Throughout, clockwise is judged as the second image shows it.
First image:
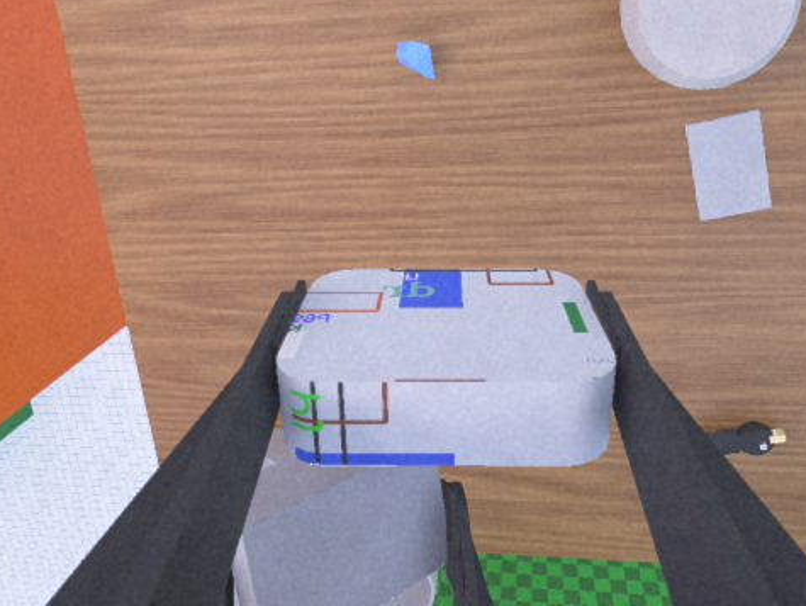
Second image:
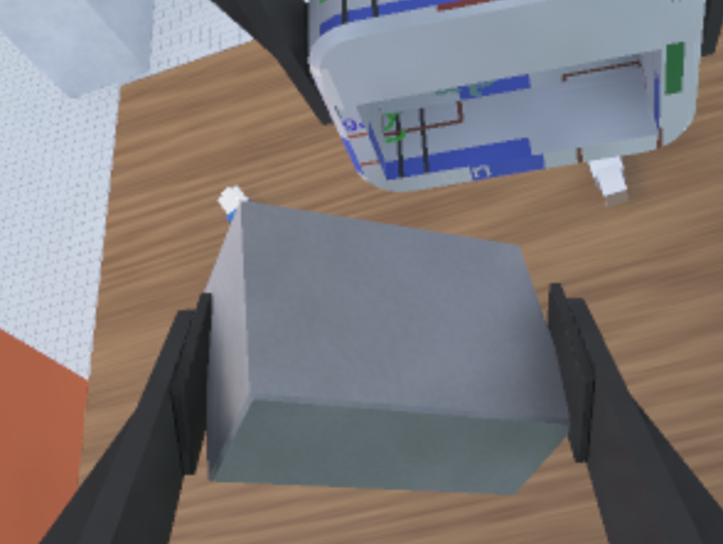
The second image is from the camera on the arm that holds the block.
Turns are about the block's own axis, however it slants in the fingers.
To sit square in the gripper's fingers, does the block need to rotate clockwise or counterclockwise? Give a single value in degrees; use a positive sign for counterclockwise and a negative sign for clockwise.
22
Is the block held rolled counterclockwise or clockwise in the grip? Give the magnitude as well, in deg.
22° clockwise
